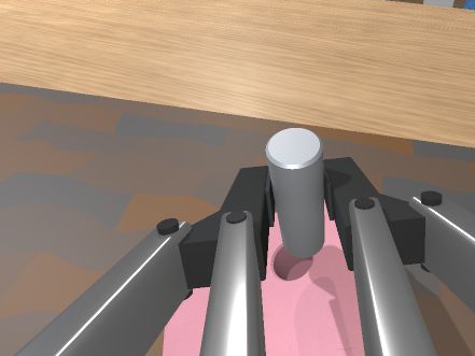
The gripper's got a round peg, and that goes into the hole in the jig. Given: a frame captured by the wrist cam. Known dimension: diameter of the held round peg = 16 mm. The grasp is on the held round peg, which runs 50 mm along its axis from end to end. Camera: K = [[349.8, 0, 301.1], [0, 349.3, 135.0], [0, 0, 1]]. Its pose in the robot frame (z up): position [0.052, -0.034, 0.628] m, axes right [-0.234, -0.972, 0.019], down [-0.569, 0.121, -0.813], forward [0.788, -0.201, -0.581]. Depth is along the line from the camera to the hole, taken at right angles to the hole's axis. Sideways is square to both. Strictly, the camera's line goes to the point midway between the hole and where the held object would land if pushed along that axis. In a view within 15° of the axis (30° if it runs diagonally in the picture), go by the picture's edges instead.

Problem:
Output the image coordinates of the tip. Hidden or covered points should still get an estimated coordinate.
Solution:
(303, 238)

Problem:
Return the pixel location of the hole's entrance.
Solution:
(292, 259)

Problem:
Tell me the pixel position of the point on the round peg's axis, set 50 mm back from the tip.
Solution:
(294, 145)

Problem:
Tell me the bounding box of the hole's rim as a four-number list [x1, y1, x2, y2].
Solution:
[272, 240, 312, 279]

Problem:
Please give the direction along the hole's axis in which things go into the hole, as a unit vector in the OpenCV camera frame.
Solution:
[0.32, 0.72, 0.62]

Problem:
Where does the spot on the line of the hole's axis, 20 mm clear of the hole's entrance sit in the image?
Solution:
(273, 231)

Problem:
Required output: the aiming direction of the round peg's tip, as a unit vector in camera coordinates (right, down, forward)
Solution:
[0.06, 0.72, 0.69]

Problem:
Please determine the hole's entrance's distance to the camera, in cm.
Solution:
14.7 cm

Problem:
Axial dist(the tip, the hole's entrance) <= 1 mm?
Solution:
no

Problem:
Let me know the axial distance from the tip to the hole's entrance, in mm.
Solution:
9.9 mm

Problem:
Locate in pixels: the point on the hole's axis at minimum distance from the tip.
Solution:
(283, 245)

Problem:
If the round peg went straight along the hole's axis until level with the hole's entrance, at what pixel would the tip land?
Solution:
(311, 252)

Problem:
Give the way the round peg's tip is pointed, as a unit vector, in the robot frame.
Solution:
[0.12, -0.11, -0.99]

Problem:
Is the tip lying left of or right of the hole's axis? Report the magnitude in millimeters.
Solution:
right, 7.7 mm

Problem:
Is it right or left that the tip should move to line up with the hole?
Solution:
left

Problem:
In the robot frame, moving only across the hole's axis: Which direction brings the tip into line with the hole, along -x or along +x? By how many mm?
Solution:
+x, 0.7 mm

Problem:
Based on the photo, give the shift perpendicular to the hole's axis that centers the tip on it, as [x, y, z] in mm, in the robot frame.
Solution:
[0.7, 7.6, -2.8]

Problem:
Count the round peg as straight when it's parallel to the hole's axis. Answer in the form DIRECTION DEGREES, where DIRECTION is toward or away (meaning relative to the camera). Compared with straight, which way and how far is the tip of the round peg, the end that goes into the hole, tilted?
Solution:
away 10.2

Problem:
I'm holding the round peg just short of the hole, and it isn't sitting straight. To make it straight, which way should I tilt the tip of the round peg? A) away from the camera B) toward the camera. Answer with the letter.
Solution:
B
